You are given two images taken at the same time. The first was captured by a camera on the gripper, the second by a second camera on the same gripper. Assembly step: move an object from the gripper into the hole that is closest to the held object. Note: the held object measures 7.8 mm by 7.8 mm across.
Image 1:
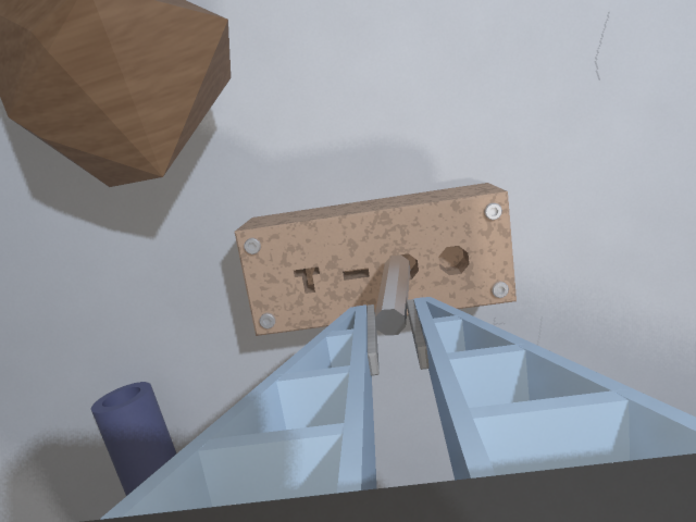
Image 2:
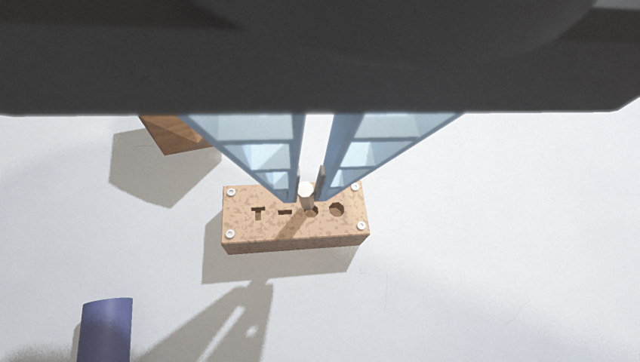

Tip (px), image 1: (397, 266)
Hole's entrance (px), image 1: (404, 267)
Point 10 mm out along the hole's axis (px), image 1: (406, 275)
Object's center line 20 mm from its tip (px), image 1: (393, 294)
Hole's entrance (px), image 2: (311, 210)
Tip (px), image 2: (307, 204)
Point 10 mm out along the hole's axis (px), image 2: (312, 205)
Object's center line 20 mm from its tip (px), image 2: (306, 196)
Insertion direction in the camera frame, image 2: [-0.12, 0.43, 0.90]
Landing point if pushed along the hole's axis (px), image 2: (307, 207)
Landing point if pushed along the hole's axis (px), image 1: (396, 261)
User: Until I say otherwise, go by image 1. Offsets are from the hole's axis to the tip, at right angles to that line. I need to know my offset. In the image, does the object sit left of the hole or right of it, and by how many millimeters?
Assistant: Left of it, 3 mm
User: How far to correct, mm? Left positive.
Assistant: -3 mm
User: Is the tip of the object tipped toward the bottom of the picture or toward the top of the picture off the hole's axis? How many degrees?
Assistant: 9.6° up
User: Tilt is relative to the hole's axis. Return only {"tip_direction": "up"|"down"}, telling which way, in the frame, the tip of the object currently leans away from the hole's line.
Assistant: {"tip_direction": "up"}
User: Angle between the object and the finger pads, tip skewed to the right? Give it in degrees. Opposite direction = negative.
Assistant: 7.6
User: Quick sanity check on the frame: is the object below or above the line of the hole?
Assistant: Above
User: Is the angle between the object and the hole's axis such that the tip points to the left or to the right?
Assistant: Right
